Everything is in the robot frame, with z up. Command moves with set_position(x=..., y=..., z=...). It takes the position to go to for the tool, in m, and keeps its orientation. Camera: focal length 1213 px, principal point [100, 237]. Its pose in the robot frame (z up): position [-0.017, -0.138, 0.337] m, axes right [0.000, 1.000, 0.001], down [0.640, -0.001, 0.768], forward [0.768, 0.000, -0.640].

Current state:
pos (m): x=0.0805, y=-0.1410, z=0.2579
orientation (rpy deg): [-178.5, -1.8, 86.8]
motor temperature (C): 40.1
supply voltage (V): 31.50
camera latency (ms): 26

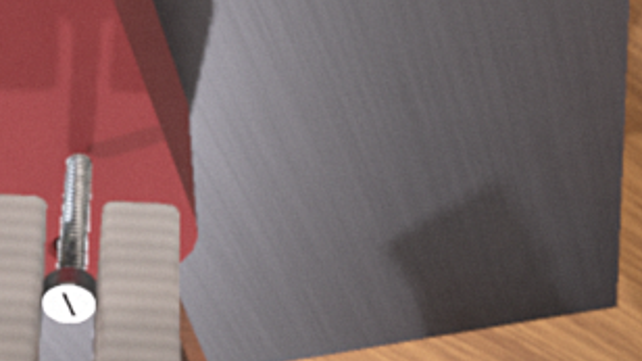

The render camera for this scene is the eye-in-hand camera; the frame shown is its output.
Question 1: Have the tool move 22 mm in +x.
set_position(x=0.1025, y=-0.1410, z=0.2579)

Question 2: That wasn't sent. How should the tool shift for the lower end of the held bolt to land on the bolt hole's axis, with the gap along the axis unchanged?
set_position(x=0.0973, y=-0.1427, z=0.2579)
